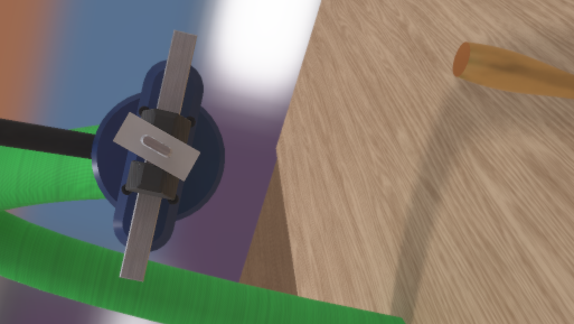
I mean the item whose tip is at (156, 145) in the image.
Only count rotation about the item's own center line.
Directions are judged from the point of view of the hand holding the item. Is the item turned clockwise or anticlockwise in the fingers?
anticlockwise

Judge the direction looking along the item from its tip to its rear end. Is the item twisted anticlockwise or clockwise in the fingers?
clockwise
